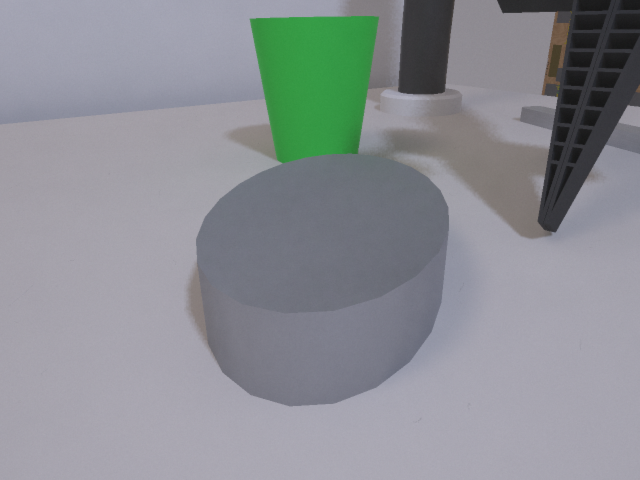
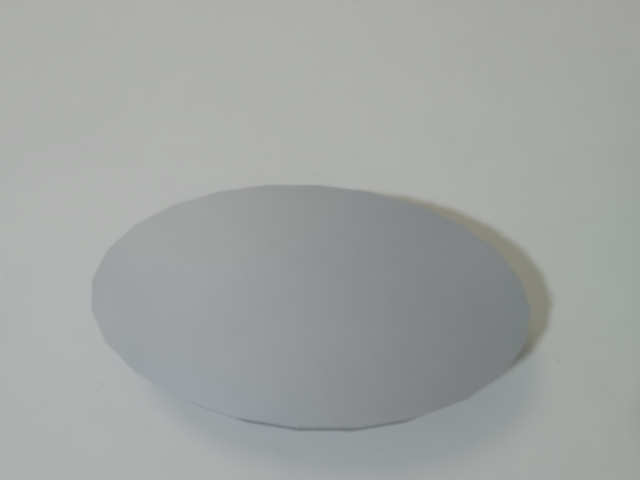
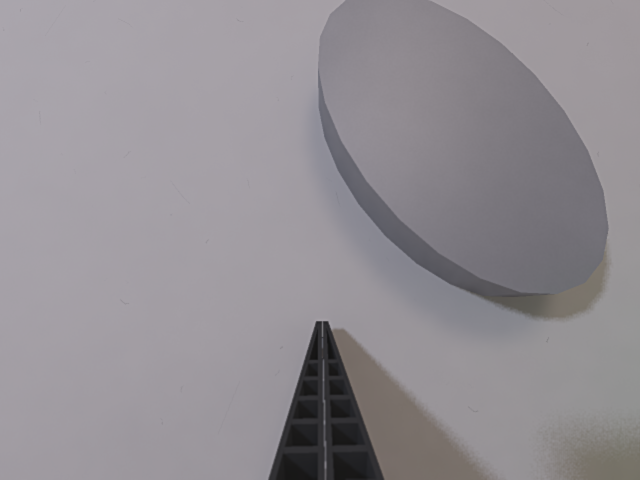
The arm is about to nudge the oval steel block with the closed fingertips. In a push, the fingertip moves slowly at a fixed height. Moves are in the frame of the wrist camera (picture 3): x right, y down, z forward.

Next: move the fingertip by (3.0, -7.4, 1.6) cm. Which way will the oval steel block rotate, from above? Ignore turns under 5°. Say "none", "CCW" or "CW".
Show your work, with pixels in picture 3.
The push goes from (322, 336) to (385, 168).
In picture 3, it goes mostly up.
The center of mass is at (441, 143). Projected to the push's height, it's at (435, 151).
The push's line passes left of the center of mass.
Pushing up, left of the center of mass, turns it clockwise.
Answer: CW

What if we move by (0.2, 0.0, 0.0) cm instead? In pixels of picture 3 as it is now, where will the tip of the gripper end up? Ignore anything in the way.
(328, 336)

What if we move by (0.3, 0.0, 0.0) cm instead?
(330, 336)
